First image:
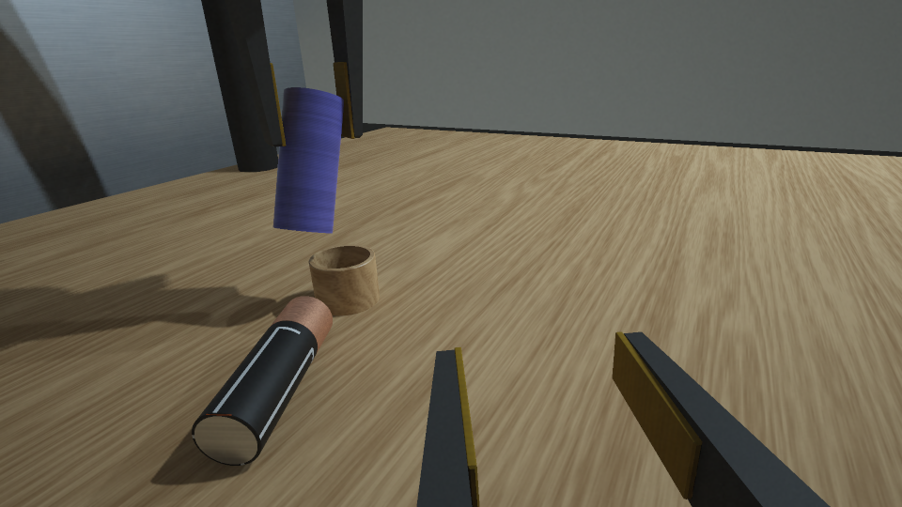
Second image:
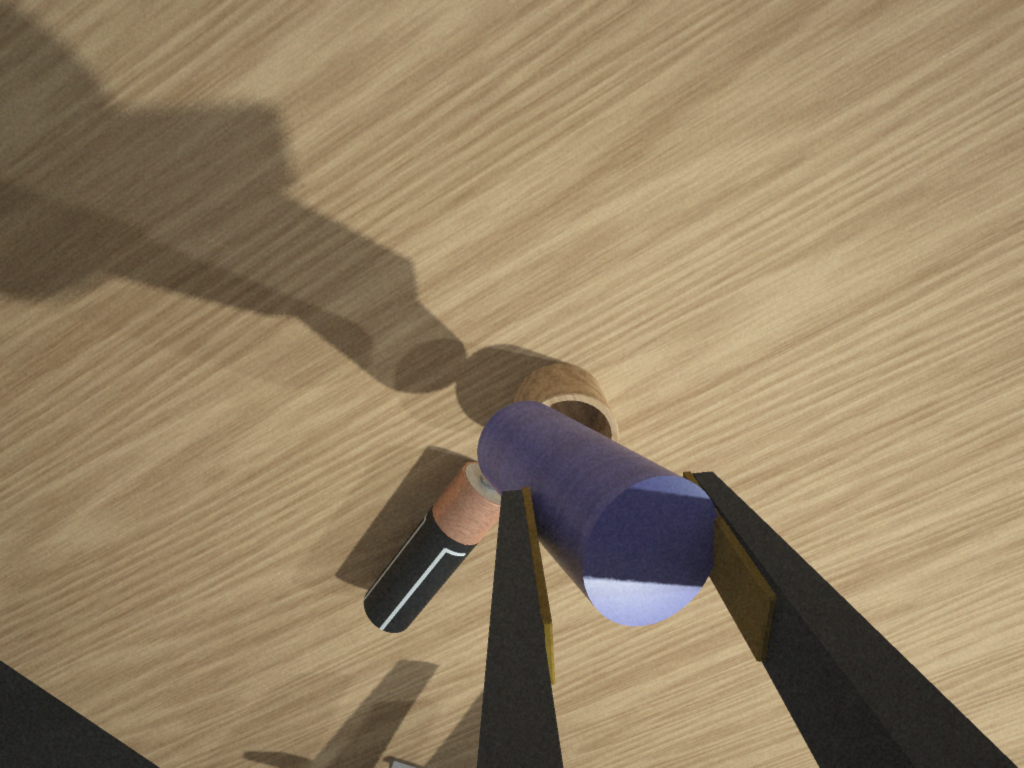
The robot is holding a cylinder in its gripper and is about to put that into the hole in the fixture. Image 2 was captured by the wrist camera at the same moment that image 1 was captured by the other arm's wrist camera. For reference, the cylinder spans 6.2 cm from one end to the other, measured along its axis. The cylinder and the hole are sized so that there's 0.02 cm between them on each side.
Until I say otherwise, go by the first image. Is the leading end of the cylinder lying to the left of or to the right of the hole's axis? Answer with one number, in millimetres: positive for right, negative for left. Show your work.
Tip at (303, 230), hole at (342, 256)
Gap along the axis ≈ 15.0 mm
Pushed straight in, it lands at (308, 259)
Its miss has a component of 33.6 px left
Scale that way ≈ 2.15 px/mm
Offset = 33.6 / 2.15 = 15.6 mm
Final answer: -15.6
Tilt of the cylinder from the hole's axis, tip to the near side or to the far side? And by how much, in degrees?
17° to the near side
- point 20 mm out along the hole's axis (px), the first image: (336, 217)
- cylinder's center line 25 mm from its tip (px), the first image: (307, 176)
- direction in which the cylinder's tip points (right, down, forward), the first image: [-0.10, 0.99, 0.07]
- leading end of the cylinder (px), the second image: (523, 448)
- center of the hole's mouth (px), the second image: (568, 440)
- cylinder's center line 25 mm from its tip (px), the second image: (562, 478)
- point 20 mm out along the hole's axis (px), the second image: (578, 477)
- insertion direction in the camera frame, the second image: [-0.05, -0.42, 0.91]
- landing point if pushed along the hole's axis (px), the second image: (520, 422)
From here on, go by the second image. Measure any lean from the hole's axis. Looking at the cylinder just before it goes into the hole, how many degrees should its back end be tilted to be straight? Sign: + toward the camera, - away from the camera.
-10°
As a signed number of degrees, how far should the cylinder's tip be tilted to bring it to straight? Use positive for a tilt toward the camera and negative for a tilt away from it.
+10°
